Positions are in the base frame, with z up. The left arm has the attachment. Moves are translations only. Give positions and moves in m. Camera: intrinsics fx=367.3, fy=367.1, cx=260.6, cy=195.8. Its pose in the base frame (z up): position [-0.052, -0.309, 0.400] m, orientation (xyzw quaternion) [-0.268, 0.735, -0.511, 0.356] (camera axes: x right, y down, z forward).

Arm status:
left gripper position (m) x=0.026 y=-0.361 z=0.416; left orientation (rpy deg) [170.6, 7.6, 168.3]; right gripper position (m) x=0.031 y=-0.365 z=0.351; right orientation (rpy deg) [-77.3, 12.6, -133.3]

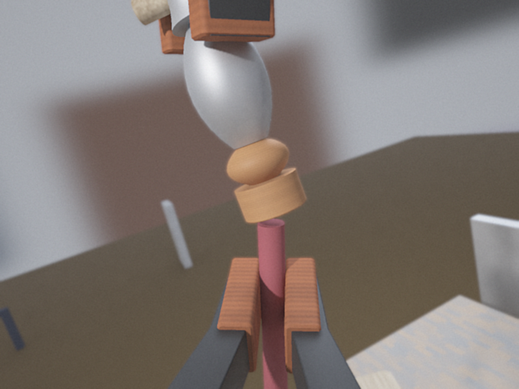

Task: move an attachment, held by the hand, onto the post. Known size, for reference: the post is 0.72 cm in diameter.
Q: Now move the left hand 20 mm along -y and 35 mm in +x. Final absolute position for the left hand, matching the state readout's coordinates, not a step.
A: x=0.061 y=-0.381 z=0.416

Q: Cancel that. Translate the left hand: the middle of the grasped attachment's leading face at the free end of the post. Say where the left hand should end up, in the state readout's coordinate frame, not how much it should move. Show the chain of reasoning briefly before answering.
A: Now at x=0.026 y=-0.361 z=0.416
Move by x=0.004 y=0.000 z=-0.004
x: 0.026 + 0.004 = 0.030
y: -0.361 + 0.000 = -0.361
z: 0.416 - 0.004 = 0.412
Answer: x=0.030 y=-0.361 z=0.412
